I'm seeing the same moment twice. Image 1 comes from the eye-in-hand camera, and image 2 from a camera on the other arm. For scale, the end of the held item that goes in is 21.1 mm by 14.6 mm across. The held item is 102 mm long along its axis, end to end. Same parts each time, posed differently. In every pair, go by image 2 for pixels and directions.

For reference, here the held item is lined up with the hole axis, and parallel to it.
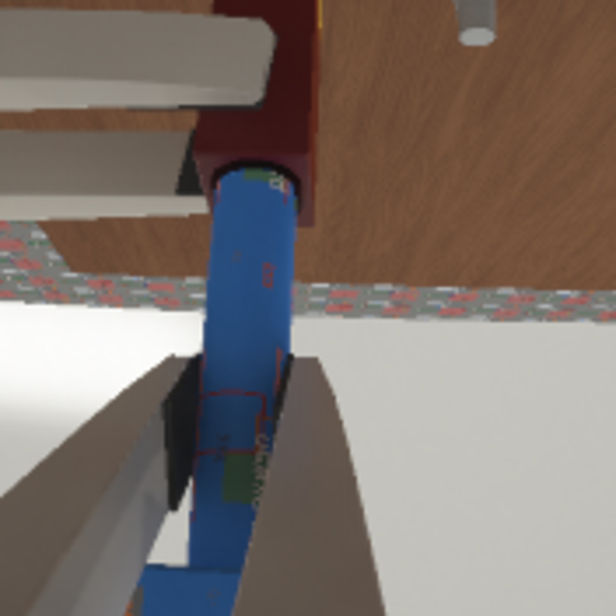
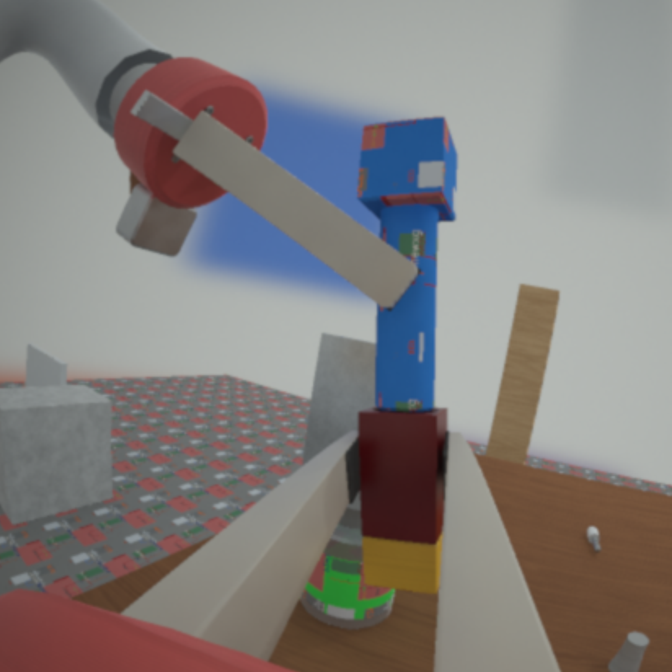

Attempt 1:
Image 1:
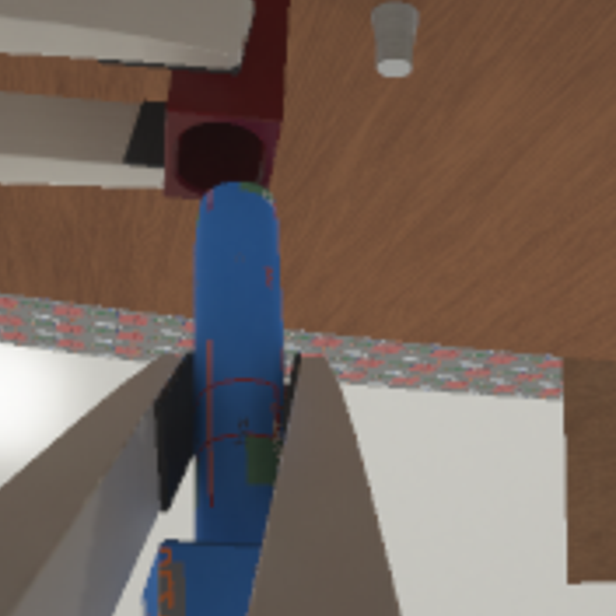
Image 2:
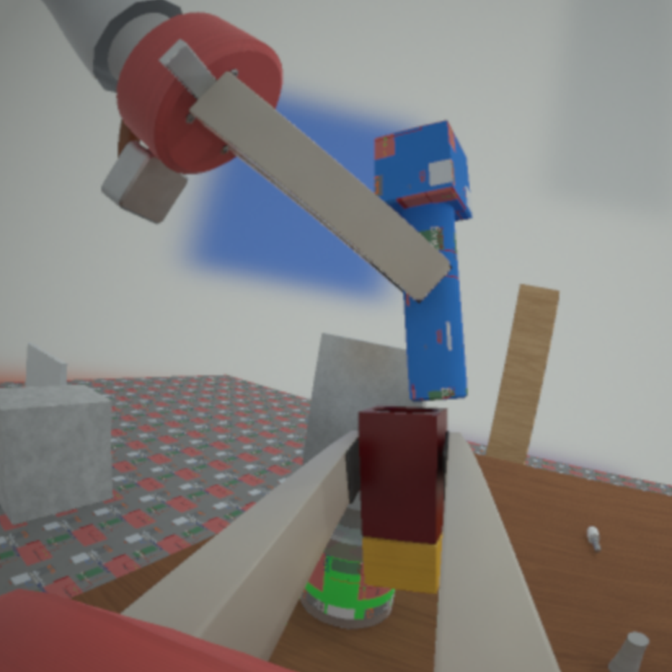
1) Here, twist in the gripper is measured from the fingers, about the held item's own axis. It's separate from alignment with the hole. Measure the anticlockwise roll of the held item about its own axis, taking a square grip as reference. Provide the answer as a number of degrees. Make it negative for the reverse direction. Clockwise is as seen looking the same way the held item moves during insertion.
-17

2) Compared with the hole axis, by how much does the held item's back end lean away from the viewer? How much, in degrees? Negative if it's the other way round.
+5

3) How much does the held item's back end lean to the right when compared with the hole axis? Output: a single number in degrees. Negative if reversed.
-5

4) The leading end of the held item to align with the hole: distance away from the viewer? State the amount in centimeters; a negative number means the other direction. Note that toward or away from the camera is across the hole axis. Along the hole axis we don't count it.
-0.2
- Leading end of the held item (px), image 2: [438, 400]

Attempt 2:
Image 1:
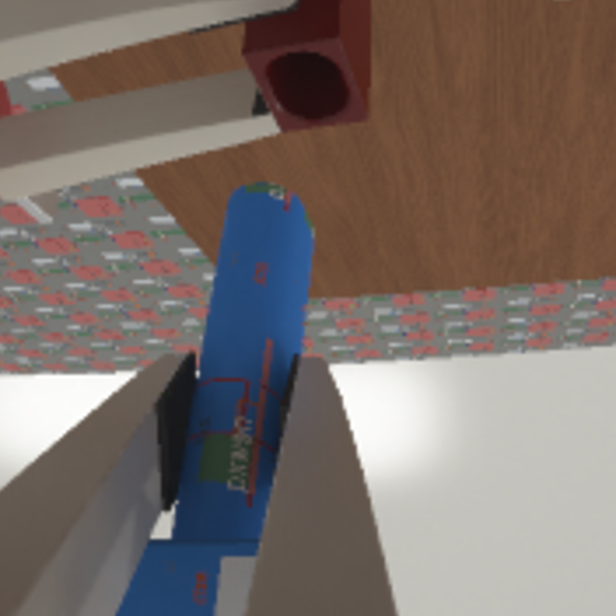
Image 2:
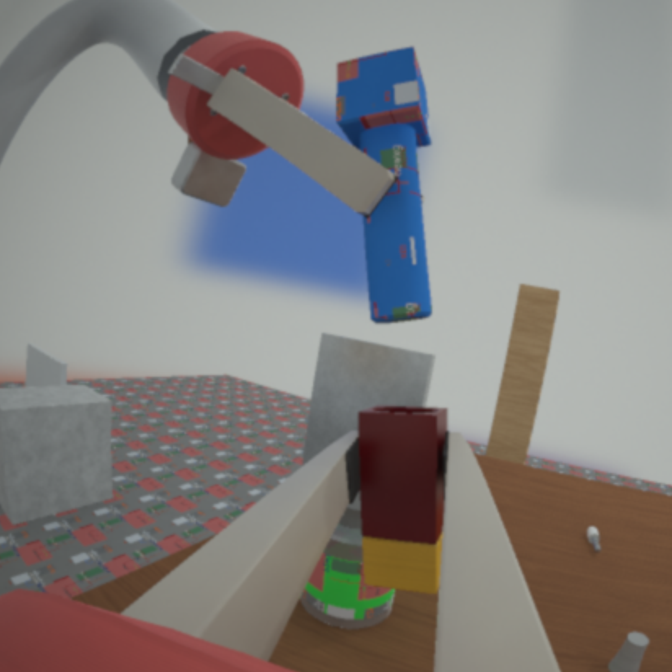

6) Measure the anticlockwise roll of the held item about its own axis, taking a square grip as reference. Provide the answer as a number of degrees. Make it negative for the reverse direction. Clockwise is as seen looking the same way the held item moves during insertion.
+17

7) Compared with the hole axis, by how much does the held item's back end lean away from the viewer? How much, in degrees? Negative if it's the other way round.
+2

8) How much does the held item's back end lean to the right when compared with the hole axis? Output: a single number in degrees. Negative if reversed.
-7

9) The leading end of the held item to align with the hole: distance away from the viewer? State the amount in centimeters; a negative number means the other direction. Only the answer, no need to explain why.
+0.6
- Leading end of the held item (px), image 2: [401, 320]

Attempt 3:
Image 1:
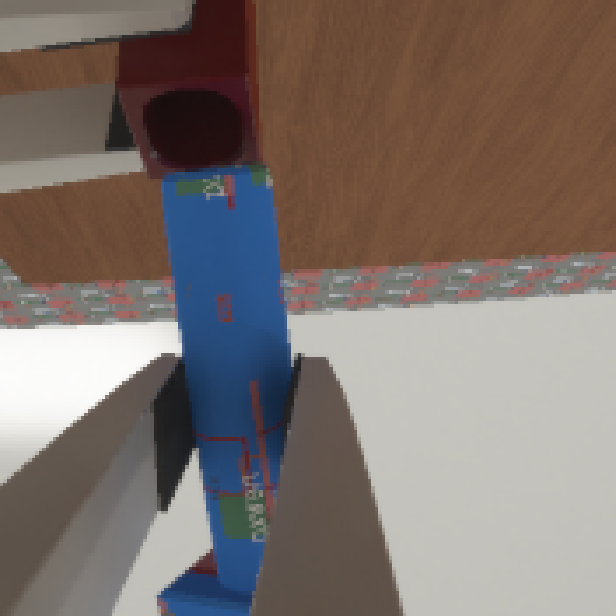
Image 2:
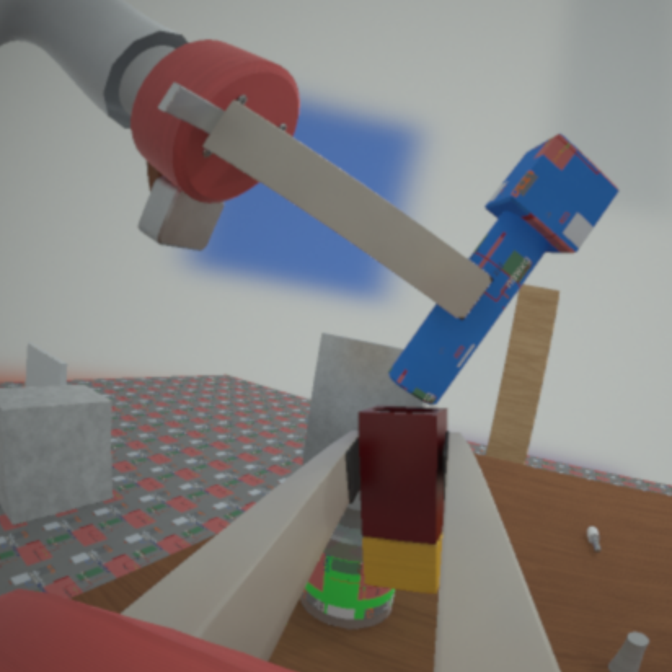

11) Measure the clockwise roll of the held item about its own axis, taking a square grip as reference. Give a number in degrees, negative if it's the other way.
-22

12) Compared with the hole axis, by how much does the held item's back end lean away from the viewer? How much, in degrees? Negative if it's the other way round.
-9

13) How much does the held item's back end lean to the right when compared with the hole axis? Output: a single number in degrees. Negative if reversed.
+34

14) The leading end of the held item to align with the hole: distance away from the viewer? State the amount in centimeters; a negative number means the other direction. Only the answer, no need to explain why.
-0.3
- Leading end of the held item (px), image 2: [411, 390]

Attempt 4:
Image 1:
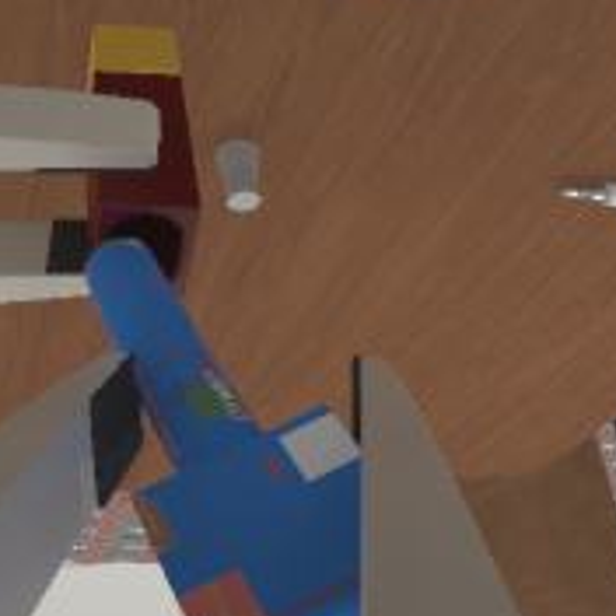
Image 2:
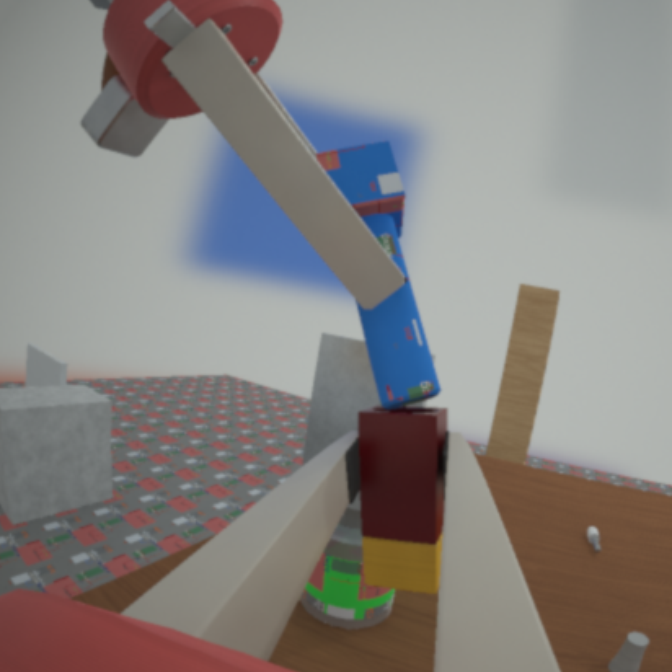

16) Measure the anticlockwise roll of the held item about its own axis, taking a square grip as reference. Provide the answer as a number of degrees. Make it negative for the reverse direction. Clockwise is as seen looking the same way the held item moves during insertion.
+11

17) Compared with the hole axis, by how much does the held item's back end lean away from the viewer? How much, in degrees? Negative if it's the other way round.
+15

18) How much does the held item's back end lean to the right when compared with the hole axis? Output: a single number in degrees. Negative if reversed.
-16

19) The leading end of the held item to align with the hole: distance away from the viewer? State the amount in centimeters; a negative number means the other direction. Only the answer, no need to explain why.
+0.5
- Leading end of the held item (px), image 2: [412, 401]
